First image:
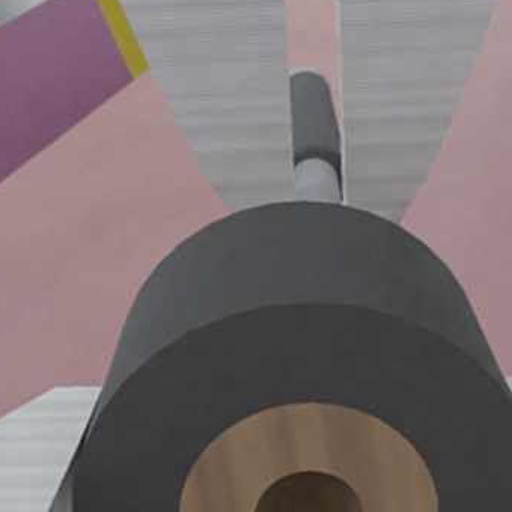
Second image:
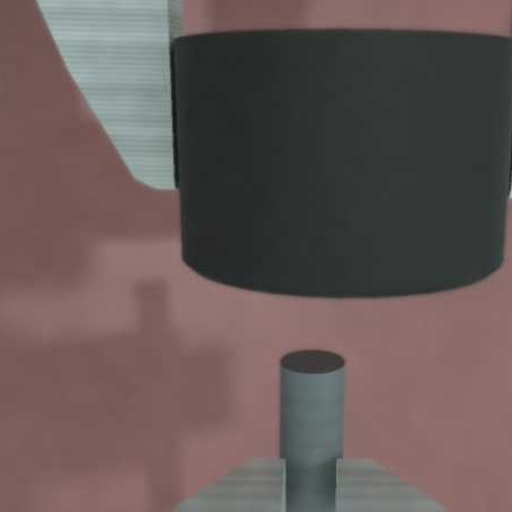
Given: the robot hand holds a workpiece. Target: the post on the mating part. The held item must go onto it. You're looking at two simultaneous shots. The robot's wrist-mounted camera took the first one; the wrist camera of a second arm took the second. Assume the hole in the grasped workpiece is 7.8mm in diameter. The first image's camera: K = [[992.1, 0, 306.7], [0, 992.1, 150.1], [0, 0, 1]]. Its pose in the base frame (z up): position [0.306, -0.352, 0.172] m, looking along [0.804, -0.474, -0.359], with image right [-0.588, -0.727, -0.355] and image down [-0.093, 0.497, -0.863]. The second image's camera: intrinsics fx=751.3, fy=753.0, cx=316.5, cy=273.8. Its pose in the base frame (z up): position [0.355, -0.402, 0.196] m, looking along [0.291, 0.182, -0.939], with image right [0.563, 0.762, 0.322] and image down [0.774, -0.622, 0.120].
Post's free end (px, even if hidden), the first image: (327, 318)
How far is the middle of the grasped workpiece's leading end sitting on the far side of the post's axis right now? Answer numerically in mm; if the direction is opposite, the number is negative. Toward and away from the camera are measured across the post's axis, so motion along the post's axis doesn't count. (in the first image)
-0.3
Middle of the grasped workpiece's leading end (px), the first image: (301, 369)
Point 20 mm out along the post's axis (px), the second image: (315, 179)
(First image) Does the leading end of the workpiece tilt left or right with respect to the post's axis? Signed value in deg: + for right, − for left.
-1
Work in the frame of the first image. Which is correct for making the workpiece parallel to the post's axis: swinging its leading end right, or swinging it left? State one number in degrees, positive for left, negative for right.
-1
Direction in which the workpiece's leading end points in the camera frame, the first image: [-0.03, -0.27, 0.96]
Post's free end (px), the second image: (312, 361)
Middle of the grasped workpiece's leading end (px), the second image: (341, 259)
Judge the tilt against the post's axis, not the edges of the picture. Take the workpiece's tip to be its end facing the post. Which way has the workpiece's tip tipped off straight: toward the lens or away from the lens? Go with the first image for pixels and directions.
Toward the lens, by 2°.
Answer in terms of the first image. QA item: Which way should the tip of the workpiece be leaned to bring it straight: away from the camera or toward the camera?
The tip should be leaned 2° away from the camera.
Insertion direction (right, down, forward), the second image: [-0.01, 0.97, 0.26]
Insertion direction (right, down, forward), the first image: [-0.02, -0.24, 0.97]
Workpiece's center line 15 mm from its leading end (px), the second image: (343, 114)
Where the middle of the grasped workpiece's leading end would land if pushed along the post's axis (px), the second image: (339, 362)
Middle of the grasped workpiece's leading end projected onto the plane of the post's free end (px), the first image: (299, 318)
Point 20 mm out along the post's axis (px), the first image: (337, 415)
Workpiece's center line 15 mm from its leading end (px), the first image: (306, 463)
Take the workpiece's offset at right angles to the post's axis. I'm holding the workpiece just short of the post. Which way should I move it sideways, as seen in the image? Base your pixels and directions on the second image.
Left.
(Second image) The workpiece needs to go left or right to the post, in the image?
Left
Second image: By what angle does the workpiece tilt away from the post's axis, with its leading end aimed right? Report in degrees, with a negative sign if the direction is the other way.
+1
